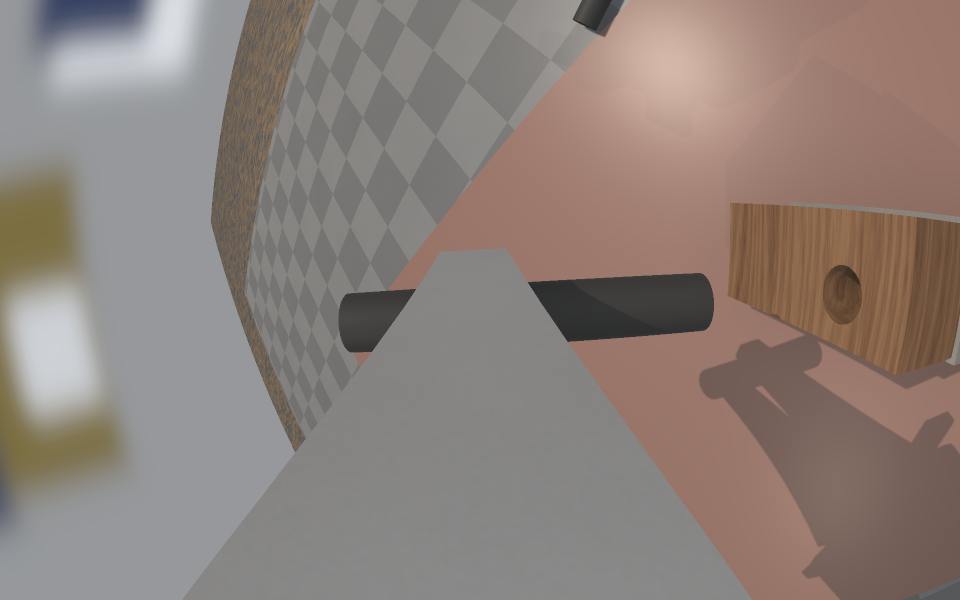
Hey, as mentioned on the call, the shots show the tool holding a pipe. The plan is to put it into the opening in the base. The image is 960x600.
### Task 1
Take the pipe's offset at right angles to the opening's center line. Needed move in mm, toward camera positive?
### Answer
4 mm
